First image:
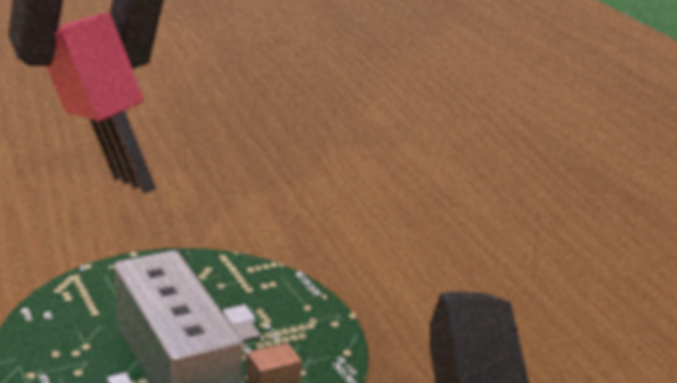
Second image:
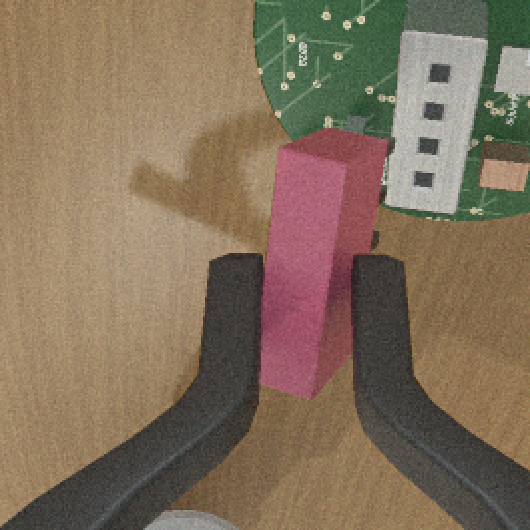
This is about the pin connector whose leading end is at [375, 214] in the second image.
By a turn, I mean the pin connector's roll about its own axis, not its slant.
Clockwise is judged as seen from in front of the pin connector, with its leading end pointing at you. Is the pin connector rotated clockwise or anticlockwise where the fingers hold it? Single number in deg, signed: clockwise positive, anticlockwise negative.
-7
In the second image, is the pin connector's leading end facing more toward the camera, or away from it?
away
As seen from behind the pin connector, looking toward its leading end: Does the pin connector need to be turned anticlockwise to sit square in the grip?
yes
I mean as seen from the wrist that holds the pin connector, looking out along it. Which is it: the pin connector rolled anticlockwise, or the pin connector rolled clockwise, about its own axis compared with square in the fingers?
clockwise
